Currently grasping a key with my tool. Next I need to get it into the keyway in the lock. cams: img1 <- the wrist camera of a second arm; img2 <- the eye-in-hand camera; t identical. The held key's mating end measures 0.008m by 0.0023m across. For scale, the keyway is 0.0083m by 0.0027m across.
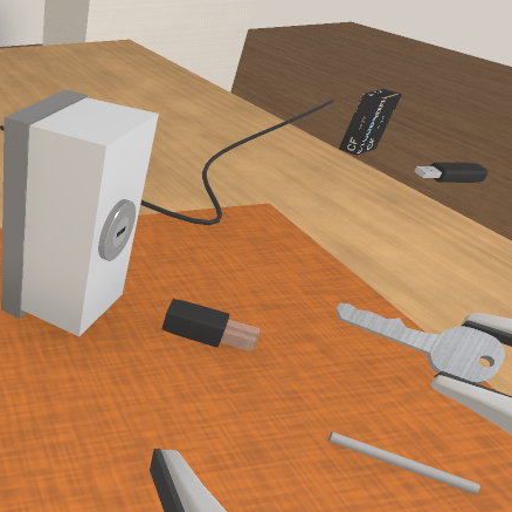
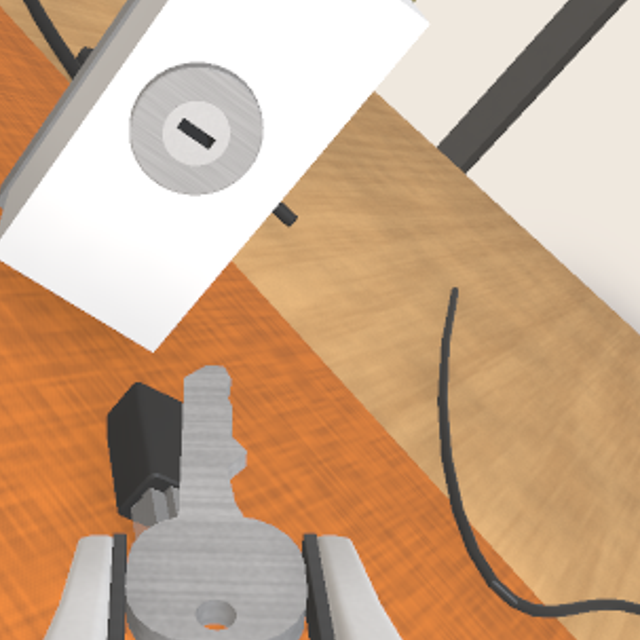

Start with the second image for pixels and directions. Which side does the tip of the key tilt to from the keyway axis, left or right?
right
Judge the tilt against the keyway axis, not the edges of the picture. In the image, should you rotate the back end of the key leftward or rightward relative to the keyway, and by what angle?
Rightward, 2°
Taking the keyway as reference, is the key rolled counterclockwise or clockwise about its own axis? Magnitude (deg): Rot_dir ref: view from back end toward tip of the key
counterclockwise, 36 degrees
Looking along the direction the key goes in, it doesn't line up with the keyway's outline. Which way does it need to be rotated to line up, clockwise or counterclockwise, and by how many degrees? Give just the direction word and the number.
clockwise 36
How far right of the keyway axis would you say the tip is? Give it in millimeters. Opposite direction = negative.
0
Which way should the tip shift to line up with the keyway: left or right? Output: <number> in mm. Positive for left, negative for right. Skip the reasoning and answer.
0
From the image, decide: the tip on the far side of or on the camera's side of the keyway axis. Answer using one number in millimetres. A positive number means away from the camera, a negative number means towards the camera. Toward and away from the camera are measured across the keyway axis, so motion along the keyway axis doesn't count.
0
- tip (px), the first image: (337, 306)
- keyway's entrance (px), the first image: (120, 232)
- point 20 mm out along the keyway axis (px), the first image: (162, 246)
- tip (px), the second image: (214, 373)
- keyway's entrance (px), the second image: (196, 133)
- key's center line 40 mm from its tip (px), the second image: (215, 586)
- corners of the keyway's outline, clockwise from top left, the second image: (183, 117), (216, 140), (208, 149), (176, 127)
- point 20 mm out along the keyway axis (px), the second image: (199, 171)
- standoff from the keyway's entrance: 90 mm
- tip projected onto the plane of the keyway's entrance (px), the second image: (196, 133)
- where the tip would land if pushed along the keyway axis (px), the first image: (121, 231)
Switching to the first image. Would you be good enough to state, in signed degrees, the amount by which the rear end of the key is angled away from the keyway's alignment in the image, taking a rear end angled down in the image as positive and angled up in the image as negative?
+2°
